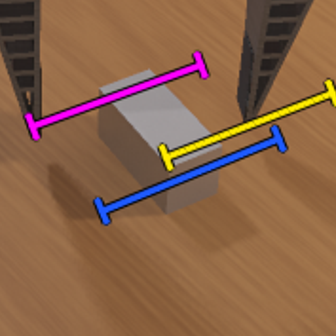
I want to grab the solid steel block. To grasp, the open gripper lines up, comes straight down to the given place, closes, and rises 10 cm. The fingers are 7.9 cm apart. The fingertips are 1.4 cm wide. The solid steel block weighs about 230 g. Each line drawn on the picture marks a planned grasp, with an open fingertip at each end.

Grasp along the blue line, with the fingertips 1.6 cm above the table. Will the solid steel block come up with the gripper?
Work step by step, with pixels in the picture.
Open fingertips: [102, 211] and [278, 138]
Way in: clear.
The fingers overlap it by 0.9 cm from their tips.
Width at the pads: 2.2 cm
Once gripped, the pads press on it head-on.
Weight: about 230 g
Center of mass: [157, 140], 2.3 cm horizontally from the middle of where it's gripped
The pads can hold that.
Answer: Yes.
